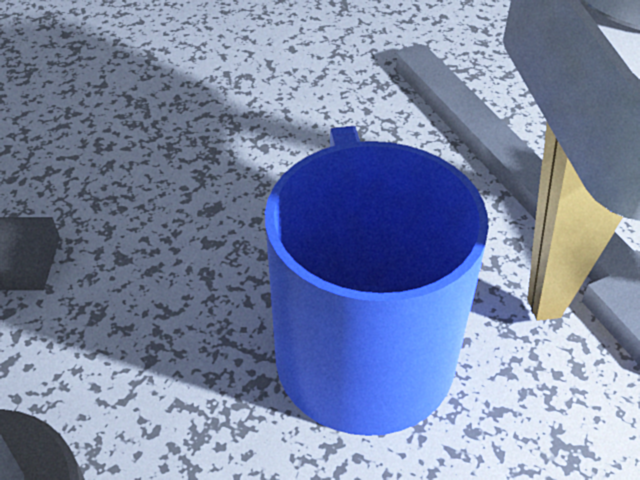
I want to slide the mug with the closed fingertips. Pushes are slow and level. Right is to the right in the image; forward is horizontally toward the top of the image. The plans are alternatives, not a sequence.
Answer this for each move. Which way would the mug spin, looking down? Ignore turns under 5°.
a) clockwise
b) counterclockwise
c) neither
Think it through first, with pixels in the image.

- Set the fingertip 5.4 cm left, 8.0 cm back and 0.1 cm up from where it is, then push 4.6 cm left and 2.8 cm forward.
Center of mass: (366, 291)
Path: (452, 460) to (341, 403)
Looking along the push, its line passes 3.9 cm left of the center of mass.
Pushing on the left turns it clockwise.
Answer: a

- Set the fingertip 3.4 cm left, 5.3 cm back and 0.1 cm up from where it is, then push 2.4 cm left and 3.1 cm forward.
Center of mass: (366, 291)
Path: (492, 404) to (432, 346)
Looking along the push, its line passes 2.0 cm right of the center of mass.
Pushing on the right turns it counterclockwise.
Answer: b
